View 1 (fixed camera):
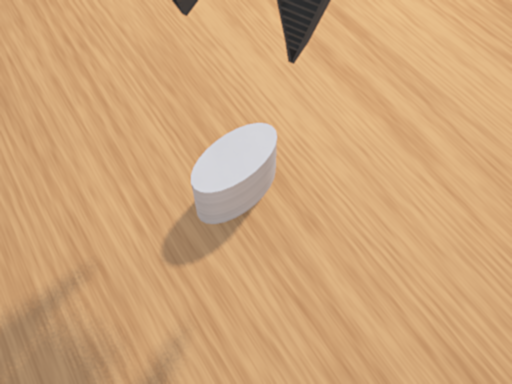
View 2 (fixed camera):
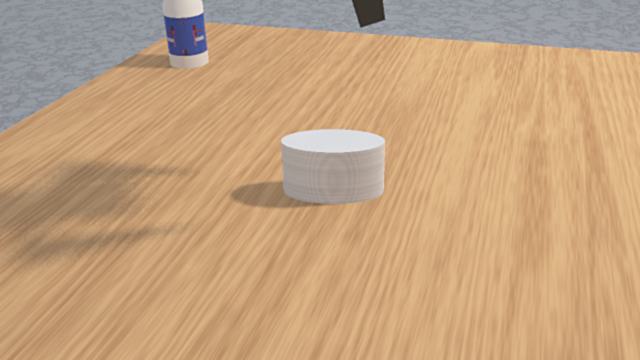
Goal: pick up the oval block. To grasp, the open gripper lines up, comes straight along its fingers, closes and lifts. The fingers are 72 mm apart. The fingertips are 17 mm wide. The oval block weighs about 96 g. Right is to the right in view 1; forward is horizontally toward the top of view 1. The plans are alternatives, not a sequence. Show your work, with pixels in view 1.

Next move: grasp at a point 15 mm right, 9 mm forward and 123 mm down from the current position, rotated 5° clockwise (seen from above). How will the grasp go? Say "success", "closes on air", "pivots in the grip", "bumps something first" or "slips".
Open fingertips: (232, 123) and (303, 168)
Their height above the table: 18 mm
Way in: clear.
The fingers overlap it by 29 mm from their tips.
Width at the pads: 30 mm
Once gripped, the pads press on it about 20° from head-on.
Weight: about 96 g
Center of mass: (236, 173)
The pads can hold that.
Answer: success

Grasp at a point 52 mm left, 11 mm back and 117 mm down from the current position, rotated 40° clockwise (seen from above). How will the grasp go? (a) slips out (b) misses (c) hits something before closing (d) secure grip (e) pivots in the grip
Open fingertips: (170, 126) and (189, 199)
Their height above the table: 24 mm
Way in: a finger hits the oval block at (191, 183).
Answer: c
